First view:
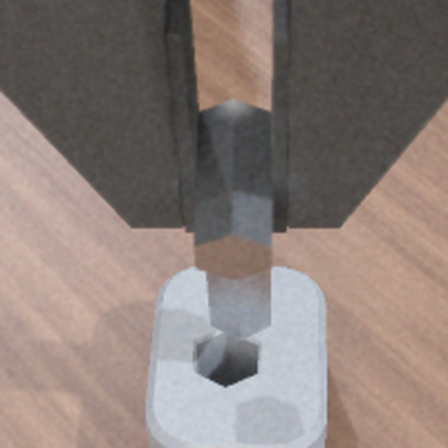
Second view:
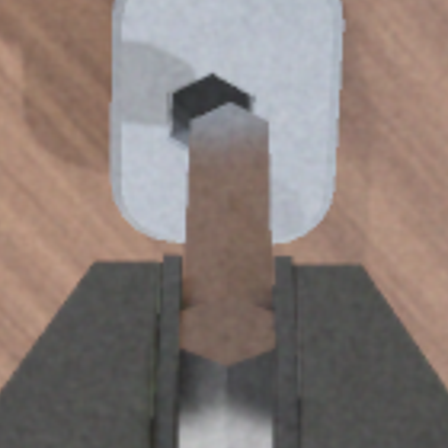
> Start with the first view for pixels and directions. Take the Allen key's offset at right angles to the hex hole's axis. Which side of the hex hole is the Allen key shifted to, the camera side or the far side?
The far side, 1 mm.
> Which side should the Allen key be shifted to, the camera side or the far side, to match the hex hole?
The camera side, 1 mm.
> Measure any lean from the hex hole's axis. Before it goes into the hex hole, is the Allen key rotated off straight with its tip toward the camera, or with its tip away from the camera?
It's rotated with its tip away from the camera.
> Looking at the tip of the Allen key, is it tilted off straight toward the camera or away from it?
Away
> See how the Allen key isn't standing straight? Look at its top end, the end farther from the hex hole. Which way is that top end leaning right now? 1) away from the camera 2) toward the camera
2
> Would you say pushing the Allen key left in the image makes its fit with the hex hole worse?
No
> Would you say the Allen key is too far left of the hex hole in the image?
No
